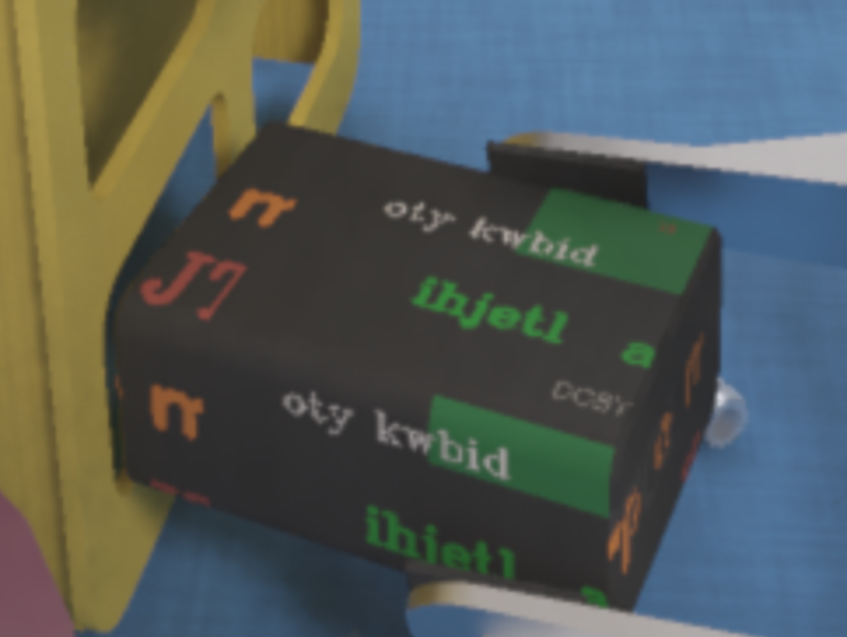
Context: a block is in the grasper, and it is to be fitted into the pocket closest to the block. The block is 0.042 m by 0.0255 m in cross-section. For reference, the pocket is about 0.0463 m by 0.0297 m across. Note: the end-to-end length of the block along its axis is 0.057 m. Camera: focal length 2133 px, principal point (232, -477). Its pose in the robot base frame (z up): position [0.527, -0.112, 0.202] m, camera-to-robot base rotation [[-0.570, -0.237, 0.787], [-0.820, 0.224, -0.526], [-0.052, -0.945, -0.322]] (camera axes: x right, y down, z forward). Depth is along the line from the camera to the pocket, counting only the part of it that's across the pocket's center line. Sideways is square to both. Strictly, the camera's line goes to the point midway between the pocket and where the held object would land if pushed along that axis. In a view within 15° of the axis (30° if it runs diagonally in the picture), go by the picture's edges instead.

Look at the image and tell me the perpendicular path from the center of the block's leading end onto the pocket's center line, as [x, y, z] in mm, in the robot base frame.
[2.5, -3.2, -3.1]
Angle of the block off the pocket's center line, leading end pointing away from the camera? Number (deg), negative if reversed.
7
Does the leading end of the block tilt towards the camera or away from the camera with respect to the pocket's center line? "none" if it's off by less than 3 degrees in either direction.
Away
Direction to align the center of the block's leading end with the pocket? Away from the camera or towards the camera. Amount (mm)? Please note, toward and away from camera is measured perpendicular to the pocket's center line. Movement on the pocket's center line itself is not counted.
5 mm away
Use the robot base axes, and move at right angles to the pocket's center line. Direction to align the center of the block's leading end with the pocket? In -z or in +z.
-z
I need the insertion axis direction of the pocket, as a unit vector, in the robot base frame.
[0.79, 0.61, 0.00]
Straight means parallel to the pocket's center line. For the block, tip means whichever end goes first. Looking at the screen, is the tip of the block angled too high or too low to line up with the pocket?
Too high
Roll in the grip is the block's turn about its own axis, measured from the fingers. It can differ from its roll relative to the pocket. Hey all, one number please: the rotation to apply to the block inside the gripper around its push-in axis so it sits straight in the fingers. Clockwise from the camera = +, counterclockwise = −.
-26°
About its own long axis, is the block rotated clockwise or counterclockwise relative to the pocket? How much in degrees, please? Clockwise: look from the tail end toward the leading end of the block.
2 degrees clockwise
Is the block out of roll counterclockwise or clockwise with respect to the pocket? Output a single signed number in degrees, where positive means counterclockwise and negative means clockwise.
-2
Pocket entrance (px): (174, 283)
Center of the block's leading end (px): (202, 290)
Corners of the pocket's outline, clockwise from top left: (225, 73), (237, 264), (117, 521), (98, 306)
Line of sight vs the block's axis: 67 degrees
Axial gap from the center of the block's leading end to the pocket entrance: 5 mm
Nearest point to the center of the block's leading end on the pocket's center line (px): (214, 290)
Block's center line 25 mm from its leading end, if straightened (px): (407, 324)
